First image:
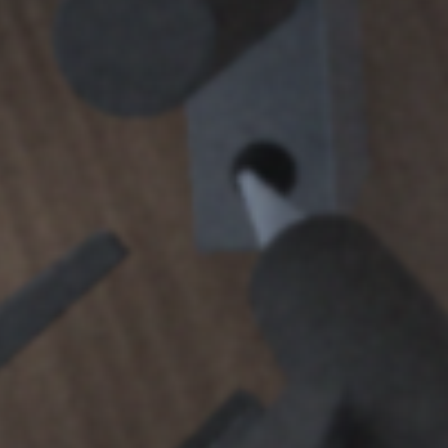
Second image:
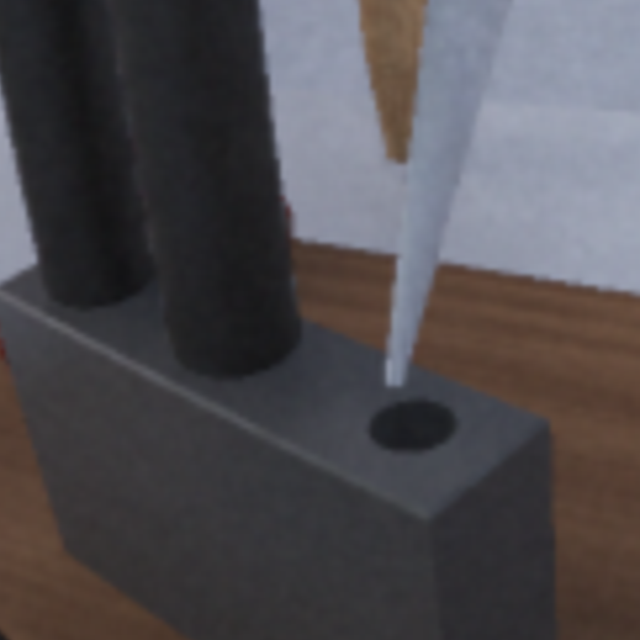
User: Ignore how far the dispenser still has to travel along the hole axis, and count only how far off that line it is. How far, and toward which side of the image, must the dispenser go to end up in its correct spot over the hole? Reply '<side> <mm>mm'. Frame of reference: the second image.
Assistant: right 1.7mm
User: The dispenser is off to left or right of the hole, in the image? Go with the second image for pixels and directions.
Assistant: Left
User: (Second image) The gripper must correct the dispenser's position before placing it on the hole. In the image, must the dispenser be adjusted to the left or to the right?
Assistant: To the right
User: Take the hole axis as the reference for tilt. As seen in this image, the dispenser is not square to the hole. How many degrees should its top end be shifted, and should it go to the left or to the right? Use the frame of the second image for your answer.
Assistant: 16 degrees, to the left
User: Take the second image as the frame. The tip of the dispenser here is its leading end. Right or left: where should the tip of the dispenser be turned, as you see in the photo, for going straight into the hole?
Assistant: right
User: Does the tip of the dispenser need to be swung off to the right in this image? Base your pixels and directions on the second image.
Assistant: Yes.
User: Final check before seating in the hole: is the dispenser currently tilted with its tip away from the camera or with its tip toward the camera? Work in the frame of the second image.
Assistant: It is tilted with its tip 12° toward the camera.
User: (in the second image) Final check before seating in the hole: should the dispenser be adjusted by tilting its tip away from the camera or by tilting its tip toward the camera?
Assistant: It should be adjusted by tilting its tip 12° away from the camera.
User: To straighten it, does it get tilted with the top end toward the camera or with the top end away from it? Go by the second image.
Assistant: Top toward
